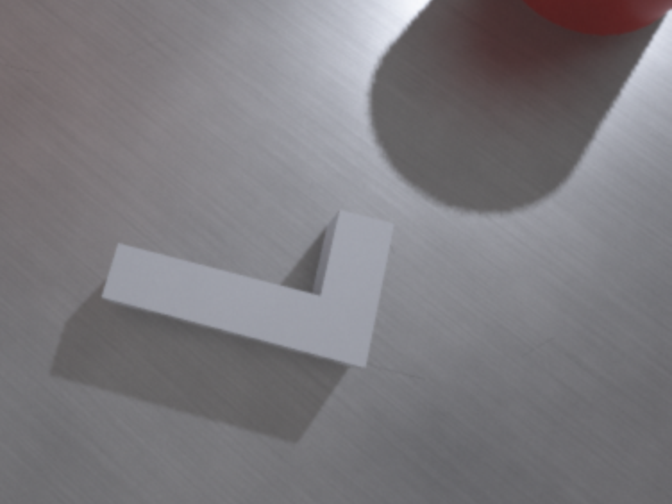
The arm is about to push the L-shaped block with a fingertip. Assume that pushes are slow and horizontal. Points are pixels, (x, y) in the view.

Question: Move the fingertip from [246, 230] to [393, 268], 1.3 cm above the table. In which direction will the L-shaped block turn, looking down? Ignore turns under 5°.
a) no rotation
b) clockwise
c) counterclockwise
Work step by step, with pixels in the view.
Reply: In the view, it goes mostly right.
The center of mass is at [266, 295].
The push's line passes above the center of mass.
Pushing right, above the center of mass, turns it clockwise.
Answer: b
